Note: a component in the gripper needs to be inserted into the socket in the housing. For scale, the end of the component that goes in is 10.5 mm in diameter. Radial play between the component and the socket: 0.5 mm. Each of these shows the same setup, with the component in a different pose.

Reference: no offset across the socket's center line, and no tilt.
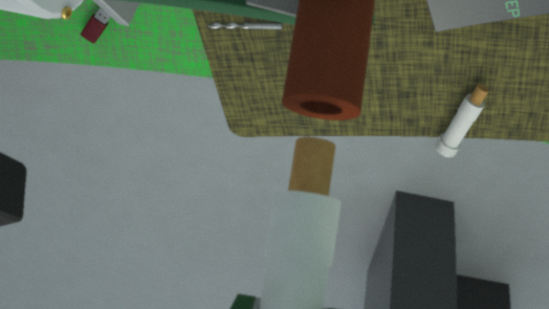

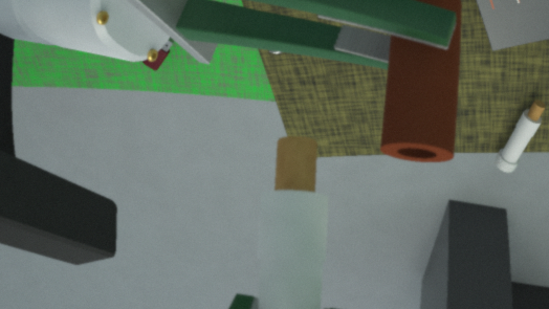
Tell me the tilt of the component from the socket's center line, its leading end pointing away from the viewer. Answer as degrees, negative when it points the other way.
1

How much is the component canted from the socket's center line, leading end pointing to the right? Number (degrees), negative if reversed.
-5
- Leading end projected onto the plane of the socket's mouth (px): (298, 128)

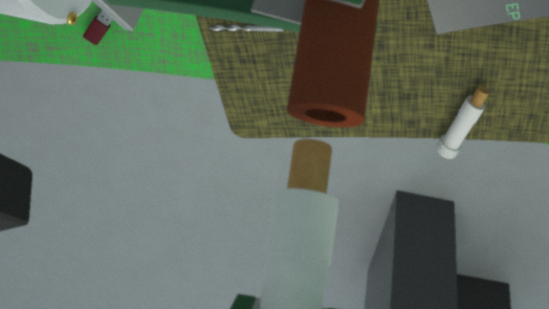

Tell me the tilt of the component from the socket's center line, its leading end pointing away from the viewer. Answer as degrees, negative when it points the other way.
6

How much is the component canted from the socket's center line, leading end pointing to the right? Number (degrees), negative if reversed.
-1
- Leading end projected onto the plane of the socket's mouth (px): (317, 116)

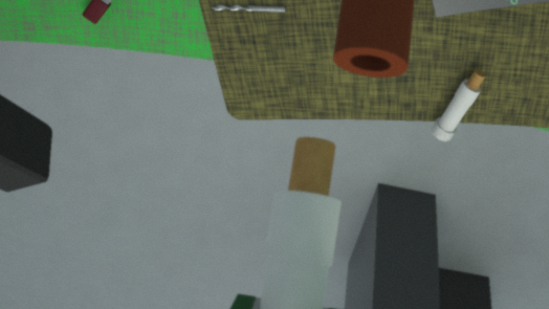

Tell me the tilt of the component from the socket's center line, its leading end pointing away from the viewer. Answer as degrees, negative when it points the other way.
0

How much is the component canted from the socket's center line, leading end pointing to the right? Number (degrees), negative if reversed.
0
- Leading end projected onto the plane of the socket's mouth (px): (329, 50)

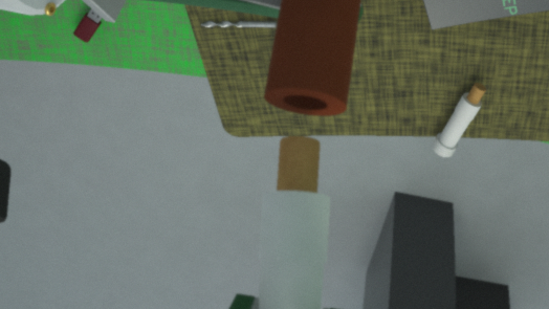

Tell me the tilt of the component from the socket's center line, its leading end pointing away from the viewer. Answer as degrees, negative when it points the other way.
1

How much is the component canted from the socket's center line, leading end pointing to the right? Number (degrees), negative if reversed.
-5
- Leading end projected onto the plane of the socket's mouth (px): (305, 110)

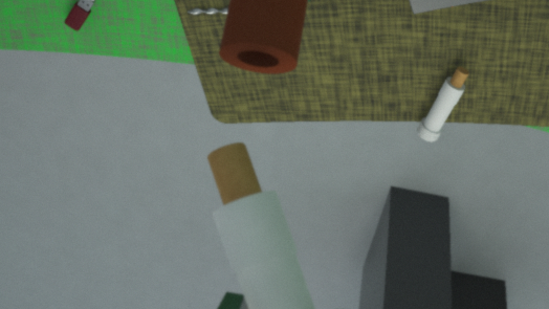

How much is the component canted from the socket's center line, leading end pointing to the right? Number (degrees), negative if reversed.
-28
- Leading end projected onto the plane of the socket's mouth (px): (242, 59)
